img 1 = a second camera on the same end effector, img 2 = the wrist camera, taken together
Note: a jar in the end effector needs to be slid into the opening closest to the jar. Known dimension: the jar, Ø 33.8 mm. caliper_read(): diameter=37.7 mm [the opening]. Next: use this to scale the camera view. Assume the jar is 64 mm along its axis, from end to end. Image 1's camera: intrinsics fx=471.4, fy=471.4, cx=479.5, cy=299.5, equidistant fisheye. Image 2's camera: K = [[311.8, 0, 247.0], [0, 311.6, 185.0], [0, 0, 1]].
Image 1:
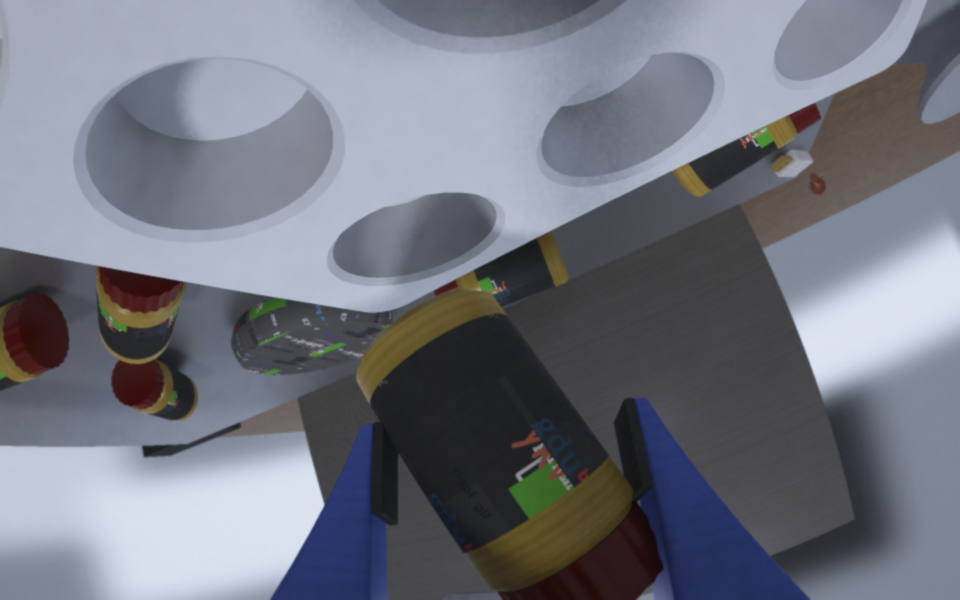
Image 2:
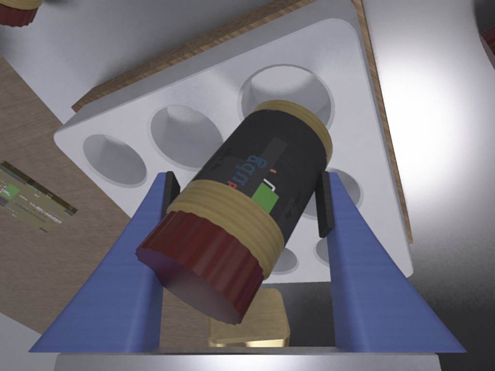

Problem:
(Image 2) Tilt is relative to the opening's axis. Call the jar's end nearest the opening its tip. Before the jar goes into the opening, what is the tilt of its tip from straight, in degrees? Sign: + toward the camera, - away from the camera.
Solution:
+6°
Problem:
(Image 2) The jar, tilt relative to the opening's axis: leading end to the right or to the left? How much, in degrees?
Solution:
Right, 16°
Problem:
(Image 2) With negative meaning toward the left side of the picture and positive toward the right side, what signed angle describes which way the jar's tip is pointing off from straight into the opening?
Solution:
+16°
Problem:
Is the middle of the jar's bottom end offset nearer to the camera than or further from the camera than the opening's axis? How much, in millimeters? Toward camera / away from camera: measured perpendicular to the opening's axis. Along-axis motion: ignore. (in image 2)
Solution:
Nearer, 2.1 mm
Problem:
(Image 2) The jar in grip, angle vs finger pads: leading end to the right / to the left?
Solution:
Right
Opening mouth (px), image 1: [417, 245]
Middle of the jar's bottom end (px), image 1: [422, 335]
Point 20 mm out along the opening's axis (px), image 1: [442, 329]
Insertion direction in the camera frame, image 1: [-0.30, -0.91, 0.29]
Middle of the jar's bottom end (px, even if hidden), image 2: [289, 137]
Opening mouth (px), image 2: [284, 111]
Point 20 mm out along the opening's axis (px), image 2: [277, 140]
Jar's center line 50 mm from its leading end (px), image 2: [217, 243]
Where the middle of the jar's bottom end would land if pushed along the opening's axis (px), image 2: [295, 109]
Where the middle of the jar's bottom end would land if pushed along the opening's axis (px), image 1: [400, 254]
